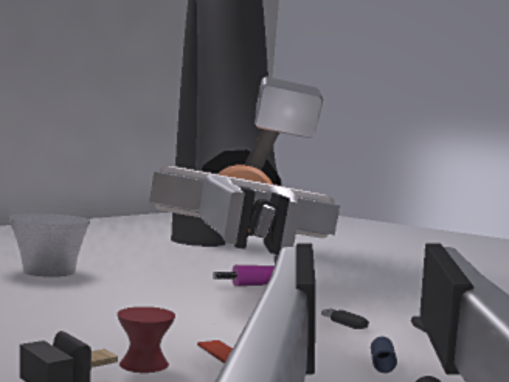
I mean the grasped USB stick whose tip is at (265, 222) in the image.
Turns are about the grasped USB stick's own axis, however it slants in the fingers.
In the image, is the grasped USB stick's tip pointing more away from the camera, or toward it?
toward

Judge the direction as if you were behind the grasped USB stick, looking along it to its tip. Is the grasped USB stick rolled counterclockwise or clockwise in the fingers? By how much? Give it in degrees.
10.0° counterclockwise

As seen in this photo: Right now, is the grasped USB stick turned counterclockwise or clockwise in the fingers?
clockwise
